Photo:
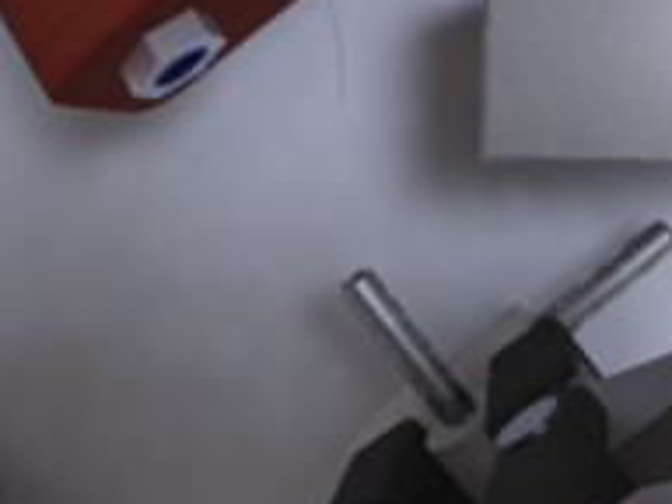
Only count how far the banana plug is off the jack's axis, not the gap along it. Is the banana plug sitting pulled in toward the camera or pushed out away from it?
Pushed out away from the camera, 2.8 mm.
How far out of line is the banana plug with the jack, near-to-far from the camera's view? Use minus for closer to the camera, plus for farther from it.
+2.8 mm
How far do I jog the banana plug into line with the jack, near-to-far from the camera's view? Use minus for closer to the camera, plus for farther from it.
-2.8 mm
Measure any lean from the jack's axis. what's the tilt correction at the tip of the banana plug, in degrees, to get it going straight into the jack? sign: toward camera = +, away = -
-6°
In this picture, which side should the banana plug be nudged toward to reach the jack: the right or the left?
It should be nudged toward the left.
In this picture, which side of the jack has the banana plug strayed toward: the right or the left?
It has strayed toward the right.
